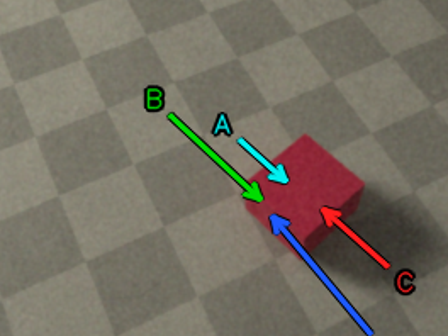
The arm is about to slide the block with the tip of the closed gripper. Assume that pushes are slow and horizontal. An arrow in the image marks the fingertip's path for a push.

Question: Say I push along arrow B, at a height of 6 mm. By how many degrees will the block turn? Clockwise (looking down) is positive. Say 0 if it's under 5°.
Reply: -18
